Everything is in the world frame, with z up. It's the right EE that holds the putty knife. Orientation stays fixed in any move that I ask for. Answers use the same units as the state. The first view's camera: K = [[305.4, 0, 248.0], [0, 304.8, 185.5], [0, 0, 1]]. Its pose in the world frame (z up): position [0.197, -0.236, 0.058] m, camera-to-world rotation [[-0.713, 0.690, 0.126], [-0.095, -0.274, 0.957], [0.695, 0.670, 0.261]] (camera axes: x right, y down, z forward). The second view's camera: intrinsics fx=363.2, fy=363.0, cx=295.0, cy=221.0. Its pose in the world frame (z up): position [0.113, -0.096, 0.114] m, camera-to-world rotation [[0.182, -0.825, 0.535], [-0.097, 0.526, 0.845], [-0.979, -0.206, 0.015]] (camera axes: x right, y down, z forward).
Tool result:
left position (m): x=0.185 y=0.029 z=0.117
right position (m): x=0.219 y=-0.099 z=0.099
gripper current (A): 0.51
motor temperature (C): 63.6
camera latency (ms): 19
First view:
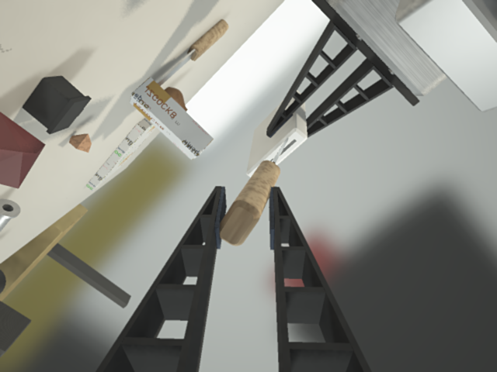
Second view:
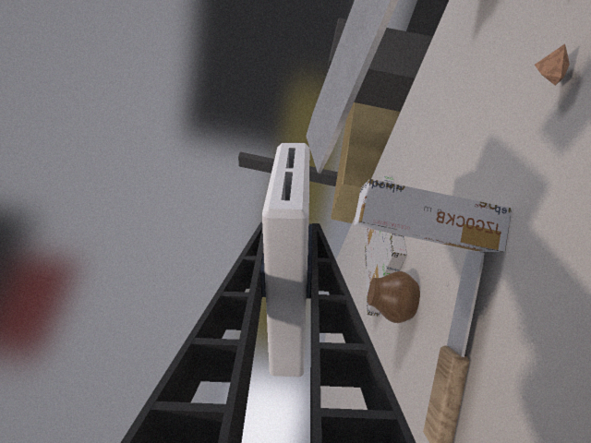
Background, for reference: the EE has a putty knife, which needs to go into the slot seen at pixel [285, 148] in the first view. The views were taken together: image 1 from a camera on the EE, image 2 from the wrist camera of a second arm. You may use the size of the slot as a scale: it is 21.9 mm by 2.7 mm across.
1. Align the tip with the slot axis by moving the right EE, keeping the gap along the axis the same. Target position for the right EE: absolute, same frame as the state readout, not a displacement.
x=0.221 y=-0.097 z=0.107
